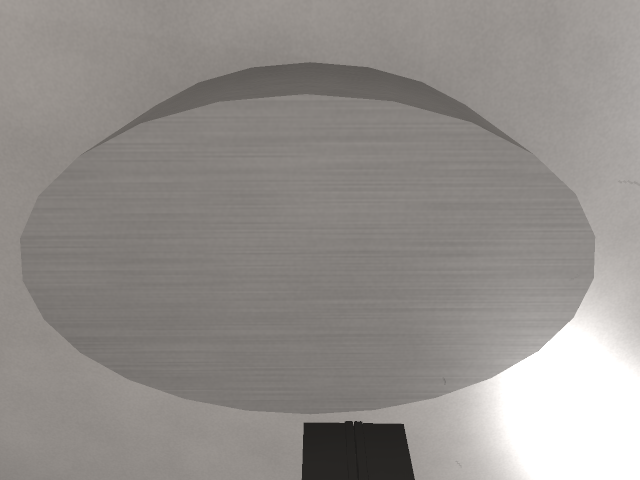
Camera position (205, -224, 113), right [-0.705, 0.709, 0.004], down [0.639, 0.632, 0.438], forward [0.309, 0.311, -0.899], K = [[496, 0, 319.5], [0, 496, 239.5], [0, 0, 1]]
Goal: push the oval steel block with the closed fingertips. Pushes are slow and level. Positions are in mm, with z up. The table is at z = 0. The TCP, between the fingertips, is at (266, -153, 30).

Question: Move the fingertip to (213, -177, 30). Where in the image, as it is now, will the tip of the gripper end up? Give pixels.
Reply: (467, 230)

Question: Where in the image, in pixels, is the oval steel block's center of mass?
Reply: (310, 231)

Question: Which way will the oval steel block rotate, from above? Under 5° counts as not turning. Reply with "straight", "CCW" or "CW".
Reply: CCW
